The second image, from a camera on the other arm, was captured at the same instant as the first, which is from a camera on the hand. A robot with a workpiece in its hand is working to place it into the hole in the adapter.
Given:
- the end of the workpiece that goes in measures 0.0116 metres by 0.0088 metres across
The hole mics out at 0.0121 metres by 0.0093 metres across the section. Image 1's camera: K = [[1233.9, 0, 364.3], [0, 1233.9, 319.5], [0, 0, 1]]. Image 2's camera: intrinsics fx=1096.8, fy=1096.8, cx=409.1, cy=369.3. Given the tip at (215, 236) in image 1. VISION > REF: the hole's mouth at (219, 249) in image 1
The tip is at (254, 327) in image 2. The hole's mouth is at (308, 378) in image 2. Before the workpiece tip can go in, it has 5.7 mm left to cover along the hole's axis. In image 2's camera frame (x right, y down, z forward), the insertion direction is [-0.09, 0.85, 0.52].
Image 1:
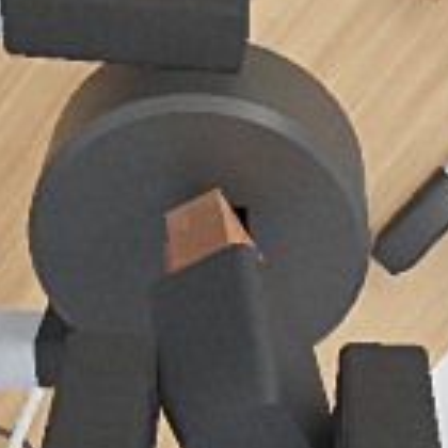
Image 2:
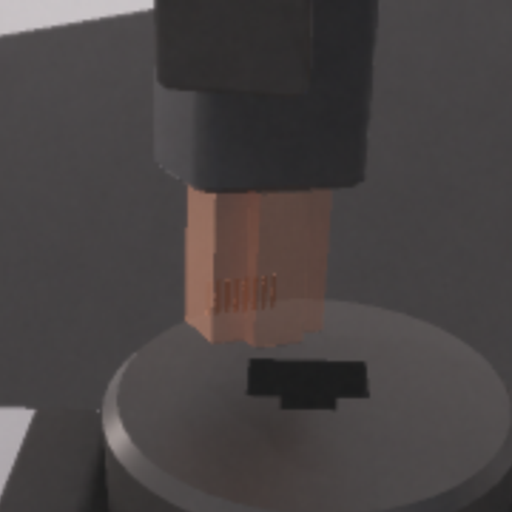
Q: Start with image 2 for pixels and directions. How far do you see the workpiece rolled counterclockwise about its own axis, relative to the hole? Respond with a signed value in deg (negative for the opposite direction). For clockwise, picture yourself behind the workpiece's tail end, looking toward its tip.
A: 26

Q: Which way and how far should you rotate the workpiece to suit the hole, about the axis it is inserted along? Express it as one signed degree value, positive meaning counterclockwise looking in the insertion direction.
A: -26°

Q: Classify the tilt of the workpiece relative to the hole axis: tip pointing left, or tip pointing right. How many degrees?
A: left, 1°

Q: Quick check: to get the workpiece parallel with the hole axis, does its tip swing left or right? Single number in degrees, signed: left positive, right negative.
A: -1

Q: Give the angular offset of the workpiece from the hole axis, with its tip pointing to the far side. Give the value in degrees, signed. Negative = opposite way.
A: -9

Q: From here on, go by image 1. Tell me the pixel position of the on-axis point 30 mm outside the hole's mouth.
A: (206, 412)

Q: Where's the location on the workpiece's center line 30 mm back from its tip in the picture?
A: (249, 410)

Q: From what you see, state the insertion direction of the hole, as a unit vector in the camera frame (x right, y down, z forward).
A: [-0.05, -0.60, 0.80]

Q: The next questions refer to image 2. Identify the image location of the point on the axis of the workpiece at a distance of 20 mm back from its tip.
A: (262, 121)

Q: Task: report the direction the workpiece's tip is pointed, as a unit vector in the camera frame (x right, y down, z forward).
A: [-0.09, 0.92, 0.38]

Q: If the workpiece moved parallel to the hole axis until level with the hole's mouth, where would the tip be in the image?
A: (253, 376)

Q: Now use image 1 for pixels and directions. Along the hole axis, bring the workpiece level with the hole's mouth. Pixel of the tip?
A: (217, 210)
